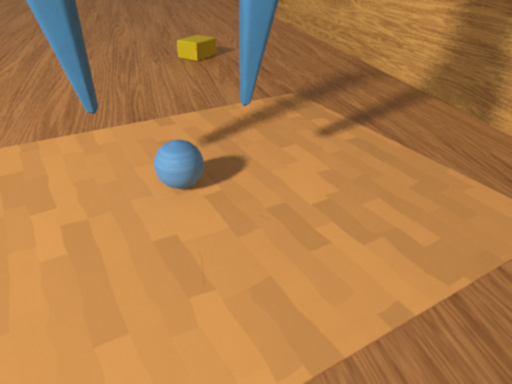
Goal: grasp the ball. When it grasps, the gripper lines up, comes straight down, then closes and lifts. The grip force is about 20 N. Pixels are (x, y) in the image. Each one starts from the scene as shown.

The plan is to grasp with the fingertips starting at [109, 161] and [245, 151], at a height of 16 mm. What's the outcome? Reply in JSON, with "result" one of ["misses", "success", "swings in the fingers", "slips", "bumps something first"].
{"result": "success"}

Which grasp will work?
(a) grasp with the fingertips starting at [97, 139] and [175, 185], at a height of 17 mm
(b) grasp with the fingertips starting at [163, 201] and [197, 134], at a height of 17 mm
(b)

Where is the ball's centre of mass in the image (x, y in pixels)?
[179, 164]

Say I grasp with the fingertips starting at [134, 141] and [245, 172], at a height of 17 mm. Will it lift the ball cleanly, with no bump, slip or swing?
Yes
